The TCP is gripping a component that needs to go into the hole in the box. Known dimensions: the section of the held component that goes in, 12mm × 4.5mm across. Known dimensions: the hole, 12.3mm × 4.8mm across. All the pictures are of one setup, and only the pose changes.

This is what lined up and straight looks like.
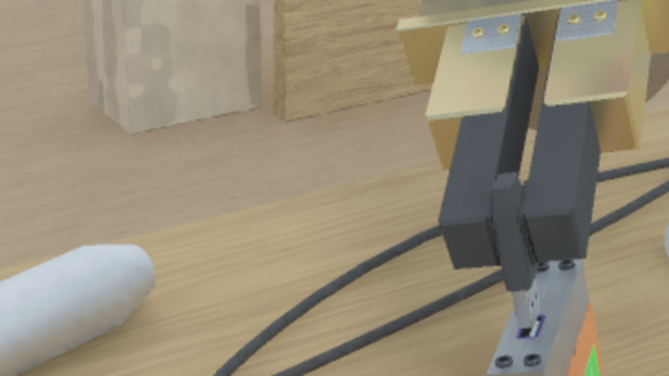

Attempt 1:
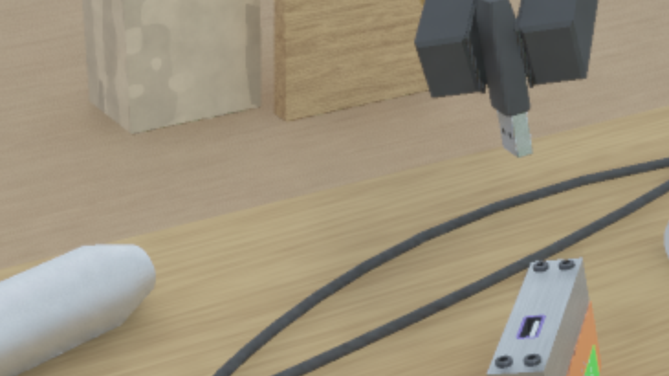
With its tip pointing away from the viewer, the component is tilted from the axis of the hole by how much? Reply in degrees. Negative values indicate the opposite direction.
-2

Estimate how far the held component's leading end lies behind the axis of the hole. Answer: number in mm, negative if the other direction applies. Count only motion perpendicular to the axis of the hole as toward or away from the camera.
2.8

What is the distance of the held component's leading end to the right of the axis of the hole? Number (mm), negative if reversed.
5.0
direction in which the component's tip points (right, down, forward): [0.22, 0.88, 0.41]

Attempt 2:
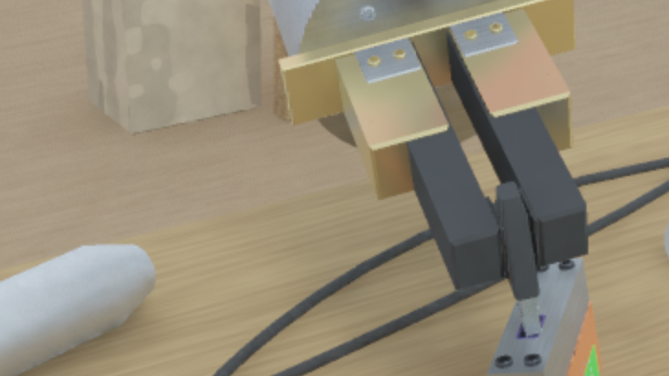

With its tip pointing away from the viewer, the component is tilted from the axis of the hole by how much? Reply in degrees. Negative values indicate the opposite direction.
3

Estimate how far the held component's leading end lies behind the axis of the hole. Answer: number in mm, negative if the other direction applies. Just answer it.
0.1

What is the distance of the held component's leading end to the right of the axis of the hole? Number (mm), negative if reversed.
0.0
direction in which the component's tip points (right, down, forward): [0.23, 0.84, 0.48]

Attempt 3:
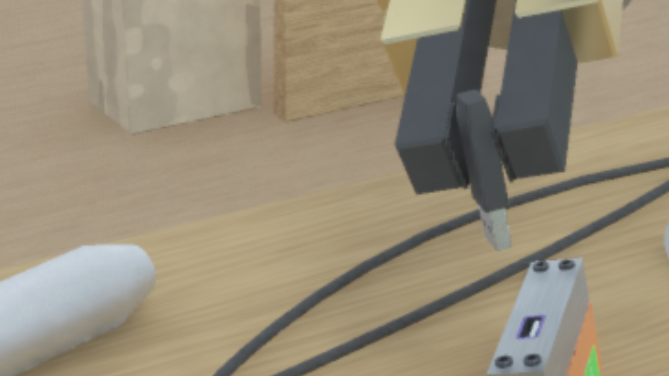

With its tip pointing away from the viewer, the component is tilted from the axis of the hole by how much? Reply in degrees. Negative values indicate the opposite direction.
0

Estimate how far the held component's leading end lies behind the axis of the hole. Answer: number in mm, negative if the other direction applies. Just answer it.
-2.6

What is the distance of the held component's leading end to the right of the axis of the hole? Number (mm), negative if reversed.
-4.7
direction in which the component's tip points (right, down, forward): [0.23, 0.87, 0.44]

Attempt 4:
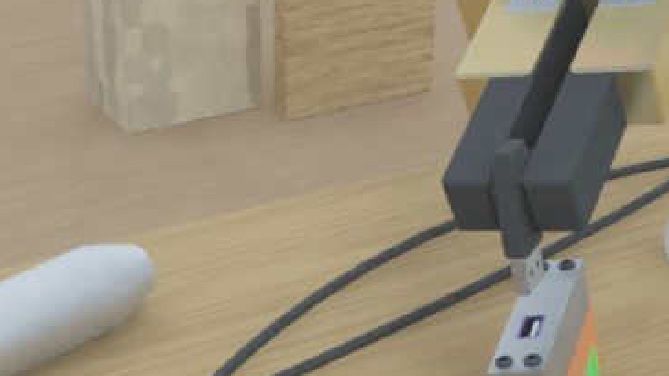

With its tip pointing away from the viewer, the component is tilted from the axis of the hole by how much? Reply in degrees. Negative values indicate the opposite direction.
0

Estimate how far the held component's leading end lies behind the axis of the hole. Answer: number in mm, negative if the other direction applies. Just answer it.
2.4

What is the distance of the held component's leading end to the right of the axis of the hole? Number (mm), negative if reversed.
1.7
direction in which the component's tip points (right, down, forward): [0.21, 0.87, 0.45]

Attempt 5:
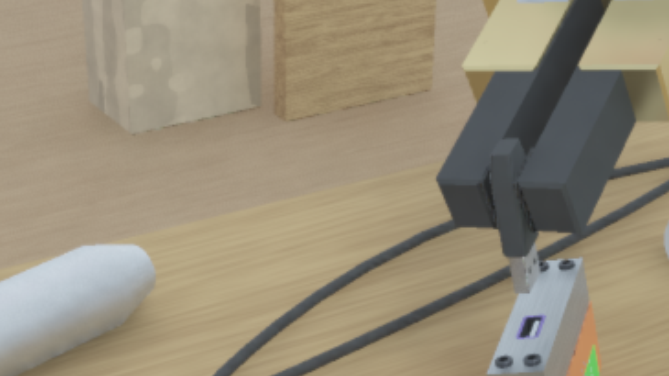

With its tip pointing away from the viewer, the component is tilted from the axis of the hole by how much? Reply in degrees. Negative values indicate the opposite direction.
3

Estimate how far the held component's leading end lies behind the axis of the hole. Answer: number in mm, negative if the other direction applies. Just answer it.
4.6

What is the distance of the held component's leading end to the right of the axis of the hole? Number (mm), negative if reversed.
1.2
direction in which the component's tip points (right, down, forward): [0.22, 0.85, 0.48]

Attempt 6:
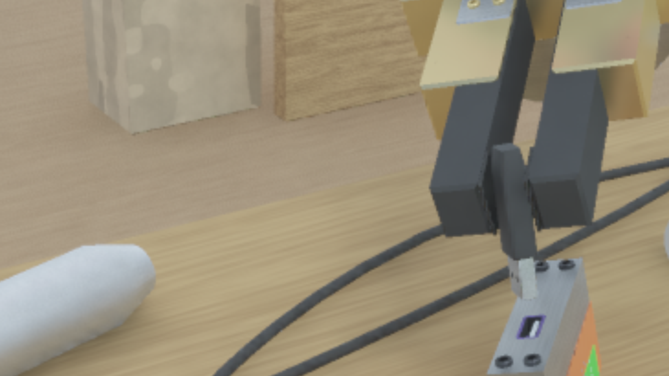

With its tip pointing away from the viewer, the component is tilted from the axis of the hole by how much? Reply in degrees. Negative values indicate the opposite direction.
-10

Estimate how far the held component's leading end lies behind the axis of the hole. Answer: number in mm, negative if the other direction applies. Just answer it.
-0.1

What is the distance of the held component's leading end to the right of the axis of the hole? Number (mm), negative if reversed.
0.0
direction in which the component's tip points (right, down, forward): [0.17, 0.94, 0.29]
